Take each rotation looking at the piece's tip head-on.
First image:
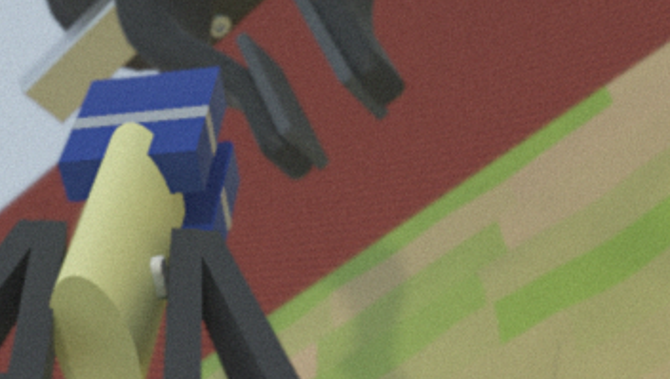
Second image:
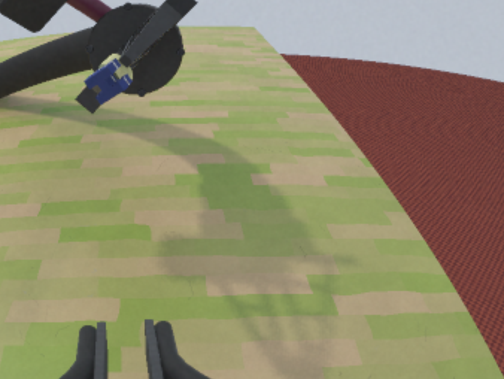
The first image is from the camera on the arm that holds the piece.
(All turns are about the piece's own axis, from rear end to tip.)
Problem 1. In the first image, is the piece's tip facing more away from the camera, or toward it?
Away
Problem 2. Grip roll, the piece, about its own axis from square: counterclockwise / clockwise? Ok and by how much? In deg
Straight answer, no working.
14.7° clockwise
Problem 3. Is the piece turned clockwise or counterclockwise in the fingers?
Clockwise
